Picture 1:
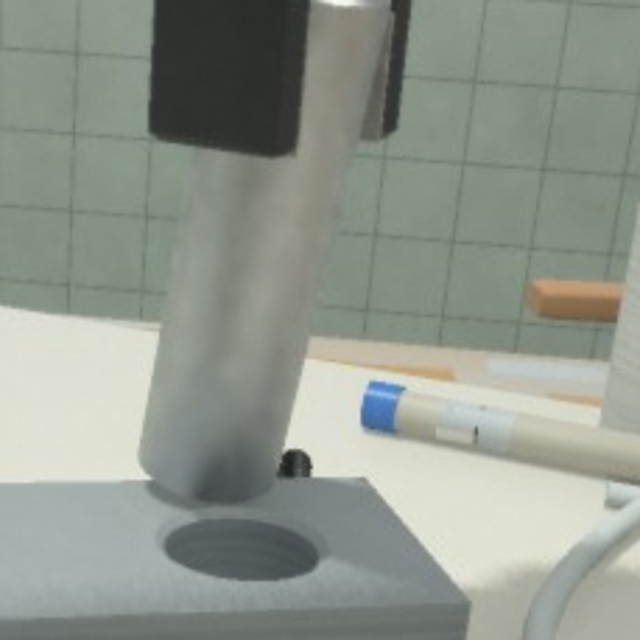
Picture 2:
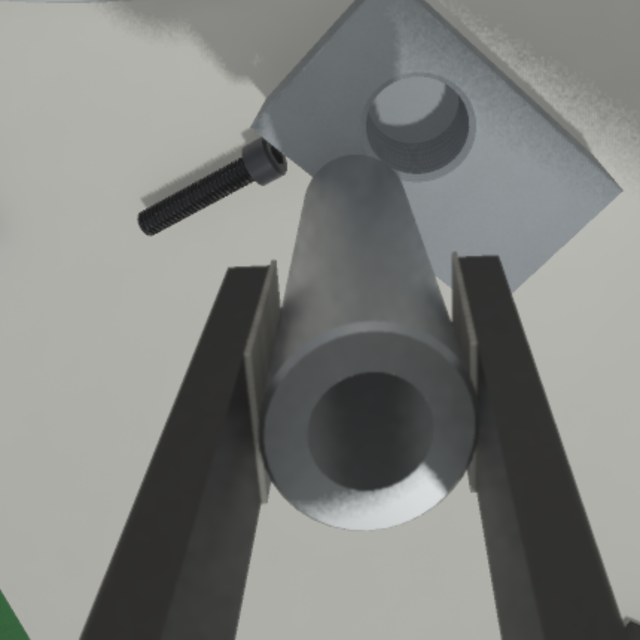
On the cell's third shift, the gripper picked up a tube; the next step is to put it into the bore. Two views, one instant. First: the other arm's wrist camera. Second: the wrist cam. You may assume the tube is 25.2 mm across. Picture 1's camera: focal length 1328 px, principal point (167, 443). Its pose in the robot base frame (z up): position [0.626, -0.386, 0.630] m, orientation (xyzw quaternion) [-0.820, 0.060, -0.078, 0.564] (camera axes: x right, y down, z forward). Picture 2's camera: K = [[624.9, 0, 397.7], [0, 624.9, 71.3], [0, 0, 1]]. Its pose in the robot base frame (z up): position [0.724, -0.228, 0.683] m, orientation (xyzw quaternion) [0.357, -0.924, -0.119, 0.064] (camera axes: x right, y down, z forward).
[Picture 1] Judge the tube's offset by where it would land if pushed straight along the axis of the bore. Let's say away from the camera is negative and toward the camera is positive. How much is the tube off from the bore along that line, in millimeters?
-22.9 mm
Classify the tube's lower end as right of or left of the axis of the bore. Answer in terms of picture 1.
Left
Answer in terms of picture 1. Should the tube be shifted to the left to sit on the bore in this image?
No
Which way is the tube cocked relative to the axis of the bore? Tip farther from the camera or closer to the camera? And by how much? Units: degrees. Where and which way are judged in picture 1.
Farther, 8°
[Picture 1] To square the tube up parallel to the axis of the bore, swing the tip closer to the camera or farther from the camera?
Closer
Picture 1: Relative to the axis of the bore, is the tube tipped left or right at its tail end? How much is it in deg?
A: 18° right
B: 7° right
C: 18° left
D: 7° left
B
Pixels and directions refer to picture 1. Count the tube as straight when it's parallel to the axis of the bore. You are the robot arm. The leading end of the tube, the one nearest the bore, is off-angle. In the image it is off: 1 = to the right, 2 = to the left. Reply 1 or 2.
2
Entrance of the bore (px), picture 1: (242, 541)
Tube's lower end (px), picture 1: (207, 464)
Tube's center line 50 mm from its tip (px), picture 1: (263, 198)
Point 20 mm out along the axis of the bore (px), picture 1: (252, 426)
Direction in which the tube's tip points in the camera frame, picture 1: [-0.17, 0.86, 0.48]
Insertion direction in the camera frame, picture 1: [-0.06, 0.93, 0.35]
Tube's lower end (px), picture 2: (355, 204)
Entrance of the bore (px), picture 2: (418, 128)
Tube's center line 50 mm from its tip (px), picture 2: (361, 295)
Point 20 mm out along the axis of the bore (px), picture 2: (424, 161)
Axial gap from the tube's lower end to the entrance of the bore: 4.0 mm
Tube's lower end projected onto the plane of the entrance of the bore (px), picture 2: (356, 197)
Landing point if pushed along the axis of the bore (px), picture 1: (205, 485)
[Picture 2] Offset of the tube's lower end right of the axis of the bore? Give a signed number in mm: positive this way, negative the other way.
-16.1
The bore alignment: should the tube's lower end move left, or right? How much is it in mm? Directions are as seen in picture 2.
Right, 16.1 mm
